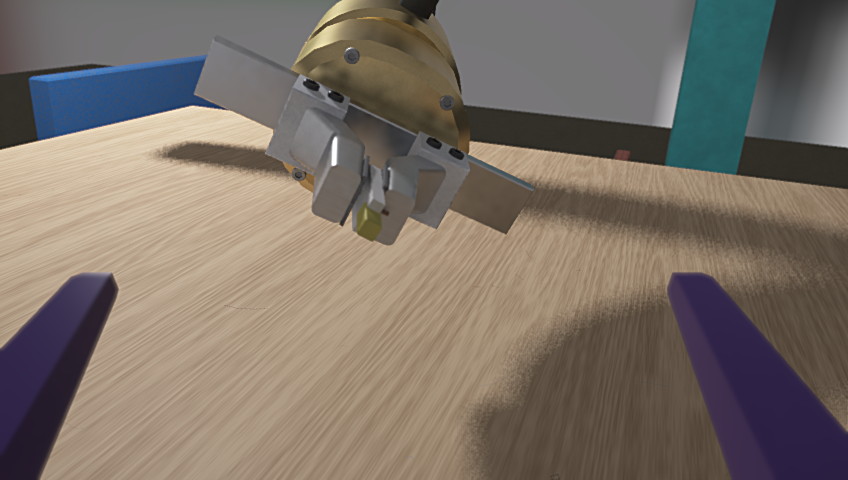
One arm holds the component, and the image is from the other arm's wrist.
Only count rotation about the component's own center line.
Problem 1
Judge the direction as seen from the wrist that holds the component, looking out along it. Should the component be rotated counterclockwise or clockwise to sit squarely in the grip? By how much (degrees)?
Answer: Clockwise, 6°
